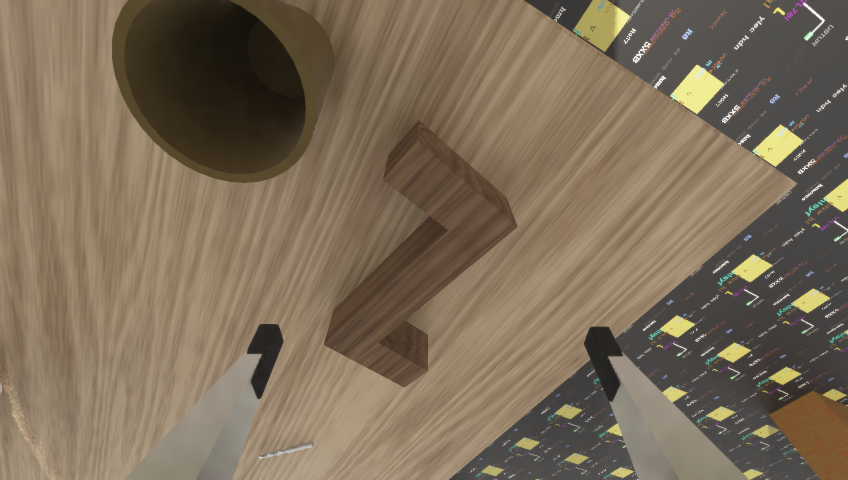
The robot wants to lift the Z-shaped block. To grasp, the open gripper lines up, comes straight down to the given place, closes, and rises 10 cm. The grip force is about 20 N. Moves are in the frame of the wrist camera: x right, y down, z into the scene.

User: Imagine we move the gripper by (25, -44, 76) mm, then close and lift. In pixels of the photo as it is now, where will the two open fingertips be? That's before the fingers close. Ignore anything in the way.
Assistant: (379, 217) and (572, 218)

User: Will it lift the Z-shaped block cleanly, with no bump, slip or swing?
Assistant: Yes.

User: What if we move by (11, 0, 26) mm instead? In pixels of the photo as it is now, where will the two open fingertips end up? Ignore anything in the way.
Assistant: (331, 317) and (585, 319)

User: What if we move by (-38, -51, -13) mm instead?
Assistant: (142, 179) and (481, 182)

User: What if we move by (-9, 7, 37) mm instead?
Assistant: (292, 327) and (529, 329)

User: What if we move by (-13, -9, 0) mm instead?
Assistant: (243, 305) and (547, 308)

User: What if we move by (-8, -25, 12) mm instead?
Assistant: (271, 257) and (549, 259)

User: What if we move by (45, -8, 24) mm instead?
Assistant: (413, 298) and (669, 300)
